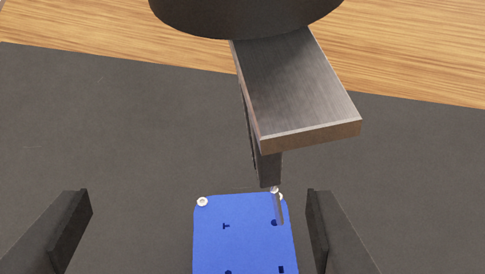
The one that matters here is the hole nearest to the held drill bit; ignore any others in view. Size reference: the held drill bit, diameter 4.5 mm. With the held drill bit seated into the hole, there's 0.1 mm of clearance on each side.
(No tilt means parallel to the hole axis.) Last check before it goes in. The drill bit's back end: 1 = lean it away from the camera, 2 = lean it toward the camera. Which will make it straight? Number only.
2
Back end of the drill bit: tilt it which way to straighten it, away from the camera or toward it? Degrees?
Toward the camera, 5°
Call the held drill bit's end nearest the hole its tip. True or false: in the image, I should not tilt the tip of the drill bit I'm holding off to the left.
False
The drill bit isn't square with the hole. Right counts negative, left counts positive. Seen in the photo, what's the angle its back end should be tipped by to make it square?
-10°
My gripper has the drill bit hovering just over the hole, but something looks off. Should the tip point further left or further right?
Further left.
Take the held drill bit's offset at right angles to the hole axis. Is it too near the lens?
Yes
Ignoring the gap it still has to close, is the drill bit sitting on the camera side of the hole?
Yes
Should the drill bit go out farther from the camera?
Yes
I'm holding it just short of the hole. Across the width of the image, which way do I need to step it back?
To the left.
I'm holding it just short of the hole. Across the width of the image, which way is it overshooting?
To the right.
